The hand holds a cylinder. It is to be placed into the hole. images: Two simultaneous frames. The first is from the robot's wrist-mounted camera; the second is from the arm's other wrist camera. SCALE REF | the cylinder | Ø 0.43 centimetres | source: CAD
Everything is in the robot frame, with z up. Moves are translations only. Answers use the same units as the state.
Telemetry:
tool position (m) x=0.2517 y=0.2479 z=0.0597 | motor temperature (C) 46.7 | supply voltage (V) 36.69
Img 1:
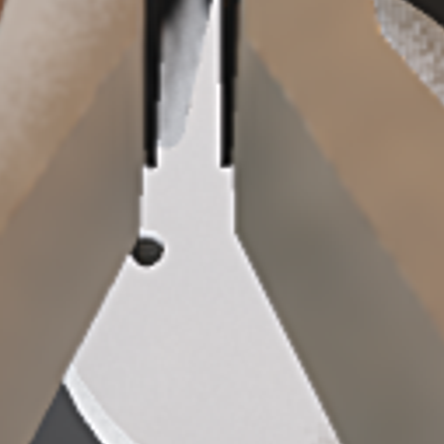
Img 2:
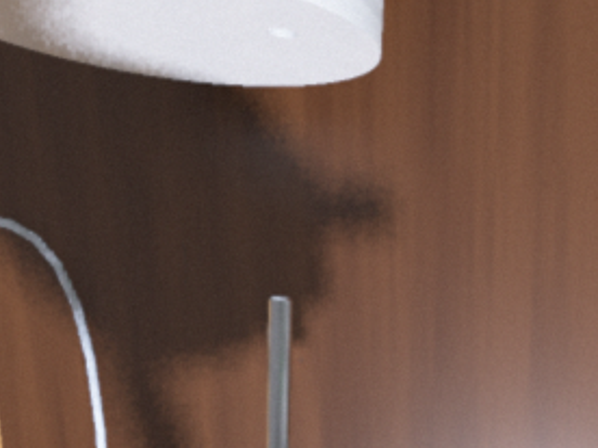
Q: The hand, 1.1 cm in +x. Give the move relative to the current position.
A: x=0.0110 y=0.0000 z=0.0000
